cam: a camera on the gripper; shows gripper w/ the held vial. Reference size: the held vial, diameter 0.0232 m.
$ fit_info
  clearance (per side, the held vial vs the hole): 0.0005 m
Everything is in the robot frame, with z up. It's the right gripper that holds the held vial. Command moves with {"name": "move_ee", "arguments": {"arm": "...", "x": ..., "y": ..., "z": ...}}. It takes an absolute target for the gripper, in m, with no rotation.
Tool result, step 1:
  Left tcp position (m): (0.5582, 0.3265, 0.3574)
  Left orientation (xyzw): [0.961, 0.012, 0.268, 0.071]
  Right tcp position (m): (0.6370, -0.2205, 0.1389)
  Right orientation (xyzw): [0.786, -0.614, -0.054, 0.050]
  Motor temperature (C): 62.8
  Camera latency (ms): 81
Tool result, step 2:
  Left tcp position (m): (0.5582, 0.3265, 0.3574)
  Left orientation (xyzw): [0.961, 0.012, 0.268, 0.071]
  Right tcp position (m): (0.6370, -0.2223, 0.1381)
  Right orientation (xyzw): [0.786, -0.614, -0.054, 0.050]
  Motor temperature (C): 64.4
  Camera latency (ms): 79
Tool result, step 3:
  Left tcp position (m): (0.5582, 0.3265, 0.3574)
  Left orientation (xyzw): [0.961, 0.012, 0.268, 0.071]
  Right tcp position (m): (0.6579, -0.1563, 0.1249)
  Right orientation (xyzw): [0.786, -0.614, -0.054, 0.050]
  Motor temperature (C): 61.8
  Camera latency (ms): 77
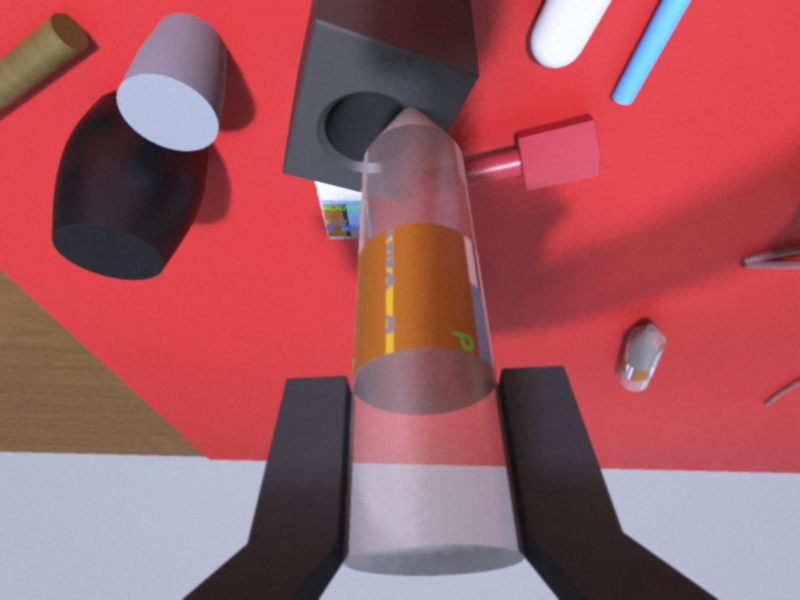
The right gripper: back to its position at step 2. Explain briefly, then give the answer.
Now at (0.6579, -0.1563, 0.1249)
Move by (-0.0209, -0.0660, 0.0132)
x: 0.6579 - 0.0209 = 0.6370
y: -0.1563 - 0.0660 = -0.2223
z: 0.1249 + 0.0132 = 0.1381
Final answer: {"name": "move_ee", "arguments": {"arm": "right", "x": 0.6370, "y": -0.2223, "z": 0.1381}}

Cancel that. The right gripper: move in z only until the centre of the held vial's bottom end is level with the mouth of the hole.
{"name": "move_ee", "arguments": {"arm": "right", "x": 0.6579, "y": -0.1563, "z": 0.1234}}

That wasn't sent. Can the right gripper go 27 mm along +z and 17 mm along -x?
{"name": "move_ee", "arguments": {"arm": "right", "x": 0.6409, "y": -0.1563, "z": 0.1519}}
